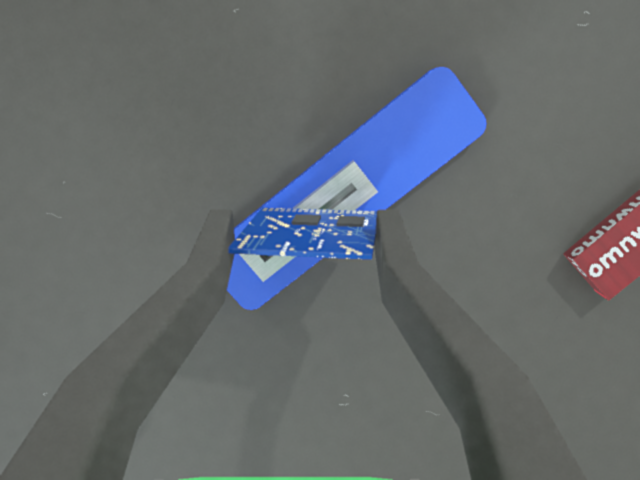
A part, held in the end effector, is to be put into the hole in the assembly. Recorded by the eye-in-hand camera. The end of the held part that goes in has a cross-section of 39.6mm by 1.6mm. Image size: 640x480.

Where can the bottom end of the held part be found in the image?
[319, 211]
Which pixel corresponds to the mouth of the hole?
[307, 223]
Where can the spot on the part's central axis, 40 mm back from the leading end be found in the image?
[299, 252]
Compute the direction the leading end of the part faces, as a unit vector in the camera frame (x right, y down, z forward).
[0.14, -0.33, 0.94]
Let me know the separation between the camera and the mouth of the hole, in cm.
20.0 cm
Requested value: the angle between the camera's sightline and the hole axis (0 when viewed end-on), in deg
12 degrees
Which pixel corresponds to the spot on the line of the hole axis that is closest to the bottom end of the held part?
[307, 225]
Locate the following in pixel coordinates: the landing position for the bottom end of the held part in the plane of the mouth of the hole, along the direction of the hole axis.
[319, 209]
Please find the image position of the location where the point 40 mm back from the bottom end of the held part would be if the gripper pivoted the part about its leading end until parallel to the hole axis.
[319, 238]
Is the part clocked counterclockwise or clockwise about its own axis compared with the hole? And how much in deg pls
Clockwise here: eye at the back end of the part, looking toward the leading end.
Clockwise, 39 degrees
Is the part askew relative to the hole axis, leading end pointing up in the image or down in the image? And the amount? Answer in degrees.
Up, 6 degrees
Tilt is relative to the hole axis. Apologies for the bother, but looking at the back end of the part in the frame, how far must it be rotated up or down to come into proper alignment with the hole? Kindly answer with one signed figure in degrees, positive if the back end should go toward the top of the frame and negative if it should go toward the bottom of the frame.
+6°
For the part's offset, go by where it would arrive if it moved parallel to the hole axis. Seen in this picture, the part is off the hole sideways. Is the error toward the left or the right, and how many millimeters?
Toward the right, 4.2 mm
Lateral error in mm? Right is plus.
4.2 mm
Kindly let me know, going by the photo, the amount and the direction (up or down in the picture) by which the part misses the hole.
Up, 4.9 mm
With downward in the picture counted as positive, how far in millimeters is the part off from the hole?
-4.9 mm
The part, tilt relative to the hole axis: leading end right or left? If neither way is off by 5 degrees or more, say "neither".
Right
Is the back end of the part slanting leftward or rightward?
It slants leftward.
